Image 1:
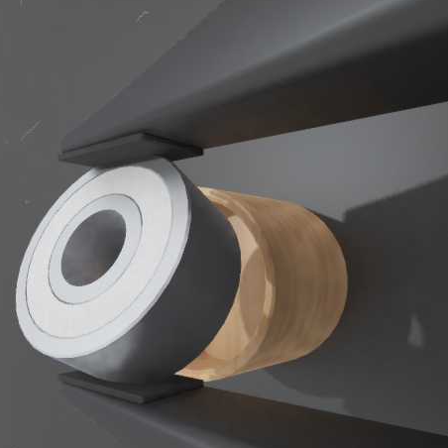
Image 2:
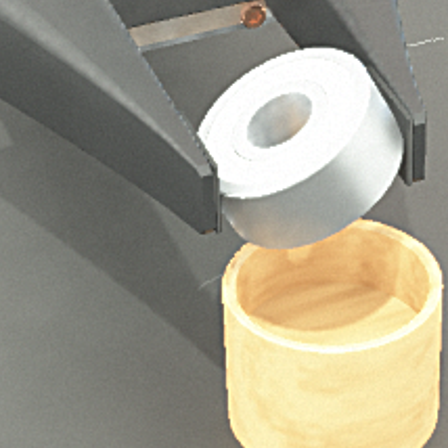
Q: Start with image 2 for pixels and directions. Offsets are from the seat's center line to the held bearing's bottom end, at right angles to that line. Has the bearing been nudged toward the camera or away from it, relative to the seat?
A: Away from it
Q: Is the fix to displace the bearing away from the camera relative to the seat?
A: No
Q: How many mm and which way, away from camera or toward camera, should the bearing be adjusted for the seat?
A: 6.1 mm toward the camera.
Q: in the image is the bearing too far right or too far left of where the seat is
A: too far left
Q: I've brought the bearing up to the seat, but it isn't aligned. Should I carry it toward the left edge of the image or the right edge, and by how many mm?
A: The right edge, 2.8 mm
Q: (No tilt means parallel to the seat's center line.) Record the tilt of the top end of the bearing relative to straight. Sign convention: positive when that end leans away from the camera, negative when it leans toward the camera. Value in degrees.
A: -8°
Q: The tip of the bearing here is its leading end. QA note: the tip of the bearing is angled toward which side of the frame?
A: Right
